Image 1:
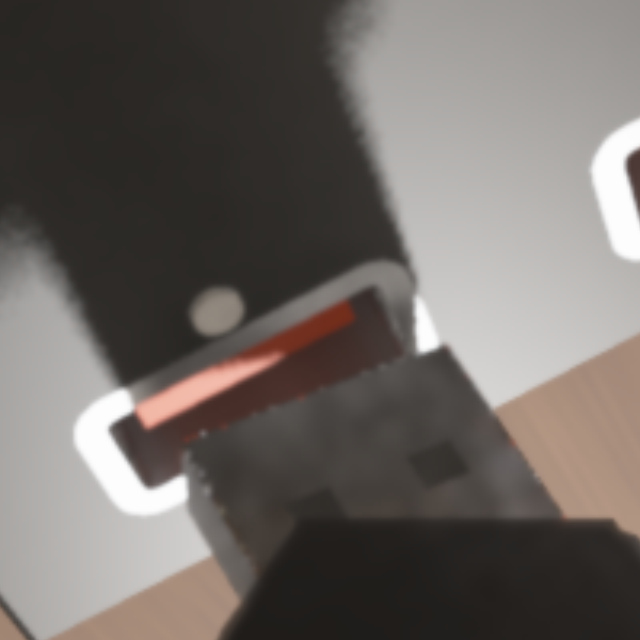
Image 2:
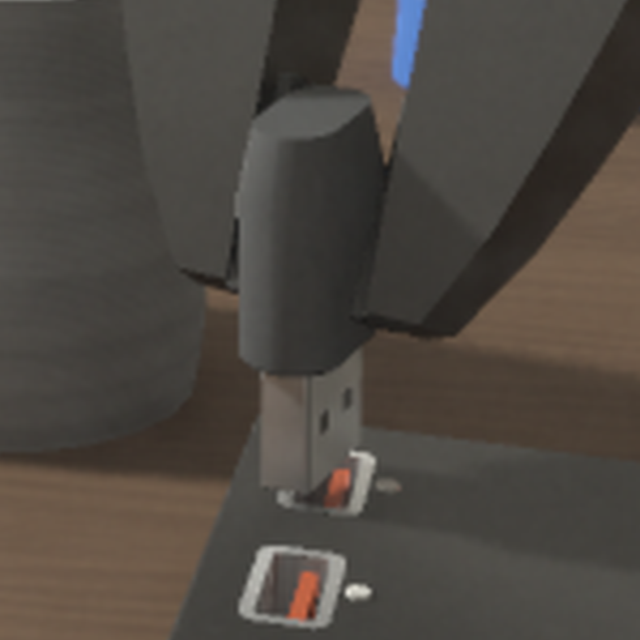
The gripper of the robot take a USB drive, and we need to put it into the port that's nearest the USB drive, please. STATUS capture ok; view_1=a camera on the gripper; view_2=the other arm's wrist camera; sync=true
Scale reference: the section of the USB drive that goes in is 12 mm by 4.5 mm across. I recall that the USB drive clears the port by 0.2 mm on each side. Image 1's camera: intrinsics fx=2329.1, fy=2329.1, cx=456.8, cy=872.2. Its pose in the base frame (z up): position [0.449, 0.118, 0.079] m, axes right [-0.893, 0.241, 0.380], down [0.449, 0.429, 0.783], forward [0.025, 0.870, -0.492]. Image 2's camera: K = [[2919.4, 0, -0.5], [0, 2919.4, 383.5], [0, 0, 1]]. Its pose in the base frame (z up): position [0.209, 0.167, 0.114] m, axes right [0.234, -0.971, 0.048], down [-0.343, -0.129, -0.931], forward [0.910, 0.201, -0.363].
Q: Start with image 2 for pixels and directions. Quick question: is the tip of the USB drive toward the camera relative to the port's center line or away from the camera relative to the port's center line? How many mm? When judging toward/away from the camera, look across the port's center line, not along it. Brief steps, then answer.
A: Image 2: tip at [312, 465], port at [327, 479]
Image 1: tip at [315, 424], port at [259, 390]
Let g be the gap along the axis, d the offset away from image 2's camera, and s the offset to the right in image 2
s ≈ -1.5 mm
In image 2 it looks 1.2 mm out along the axis: 0.92 g + 0.39 d = 1.2
In image 1 it looks 1.4 mm across the axis (right is positive): -0.99 d - 0.11 s = 1.4
Solving: g = 1.8 mm, d = -1.2 mm
Final answer: Toward, 1.2 mm
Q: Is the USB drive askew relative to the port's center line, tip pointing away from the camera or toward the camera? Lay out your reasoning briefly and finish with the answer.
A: If it were straight, the USB drive would be seen about 68° from end-on
It's seen about 64° from end-on
Its back end leans 68 - 64 = 4° toward the camera, so its tip points away from the camera
Final answer: Away
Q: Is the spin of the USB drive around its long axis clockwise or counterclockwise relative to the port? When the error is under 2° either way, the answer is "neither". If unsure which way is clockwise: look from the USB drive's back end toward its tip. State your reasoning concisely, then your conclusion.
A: Across its tip, its midline runs from [288, 460] to [335, 469]
Matched to the port, that would run from [286, 463] to [337, 466]
So it's rolled about 16° clockwise
Final answer: Clockwise
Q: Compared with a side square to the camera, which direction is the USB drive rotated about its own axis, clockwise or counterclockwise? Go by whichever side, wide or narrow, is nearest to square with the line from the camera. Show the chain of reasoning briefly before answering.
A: Across its tip, its midline runs from [288, 460] to [335, 469]
Square to the camera, that would run from [286, 465] to [337, 465]
So it's rolled about 23° clockwise
Final answer: Clockwise
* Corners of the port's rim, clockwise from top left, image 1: [100, 424], [378, 279], [412, 357], [146, 495]
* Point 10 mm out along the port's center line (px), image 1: [347, 566]
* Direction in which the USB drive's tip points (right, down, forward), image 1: [-0.47, -0.78, 0.42]
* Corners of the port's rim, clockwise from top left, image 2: [308, 450], [363, 457], [347, 510], [290, 503]
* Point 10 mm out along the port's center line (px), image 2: [337, 375]
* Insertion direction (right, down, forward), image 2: [-0.05, 0.93, 0.36]
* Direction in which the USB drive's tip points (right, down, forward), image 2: [0.04, 0.91, 0.42]
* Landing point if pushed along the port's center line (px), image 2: [310, 483]
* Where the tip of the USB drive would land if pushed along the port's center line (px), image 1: [299, 394]
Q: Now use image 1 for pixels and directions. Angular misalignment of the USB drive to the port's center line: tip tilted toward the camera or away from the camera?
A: Toward
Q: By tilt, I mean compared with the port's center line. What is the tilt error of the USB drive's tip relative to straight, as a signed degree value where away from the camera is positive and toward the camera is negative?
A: -4°
